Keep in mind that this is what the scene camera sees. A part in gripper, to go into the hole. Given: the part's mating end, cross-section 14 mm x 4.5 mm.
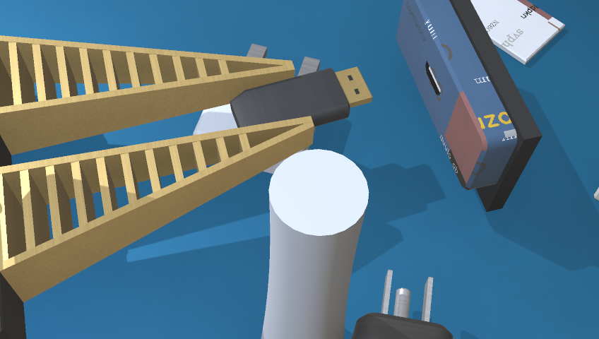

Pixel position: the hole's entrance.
(432, 79)
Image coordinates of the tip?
(364, 85)
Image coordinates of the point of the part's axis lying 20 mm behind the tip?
(310, 100)
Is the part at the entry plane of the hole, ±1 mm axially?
no
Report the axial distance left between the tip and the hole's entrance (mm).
25.8
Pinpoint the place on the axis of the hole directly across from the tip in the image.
(363, 93)
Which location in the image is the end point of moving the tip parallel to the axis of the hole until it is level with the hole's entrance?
(434, 71)
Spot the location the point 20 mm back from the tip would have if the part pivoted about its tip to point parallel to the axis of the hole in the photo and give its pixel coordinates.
(308, 96)
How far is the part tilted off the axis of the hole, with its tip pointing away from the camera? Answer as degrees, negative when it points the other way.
2
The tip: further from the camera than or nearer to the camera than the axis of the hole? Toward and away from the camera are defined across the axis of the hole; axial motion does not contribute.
nearer
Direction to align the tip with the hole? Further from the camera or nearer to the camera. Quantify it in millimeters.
3.0 mm further
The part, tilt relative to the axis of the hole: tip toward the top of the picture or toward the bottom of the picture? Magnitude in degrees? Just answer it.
4° up
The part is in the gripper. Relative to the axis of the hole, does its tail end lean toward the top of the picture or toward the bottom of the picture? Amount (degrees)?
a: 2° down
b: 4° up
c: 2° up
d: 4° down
d
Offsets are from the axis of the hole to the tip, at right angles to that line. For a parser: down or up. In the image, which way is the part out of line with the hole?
up
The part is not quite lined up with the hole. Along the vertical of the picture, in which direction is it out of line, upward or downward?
Upward
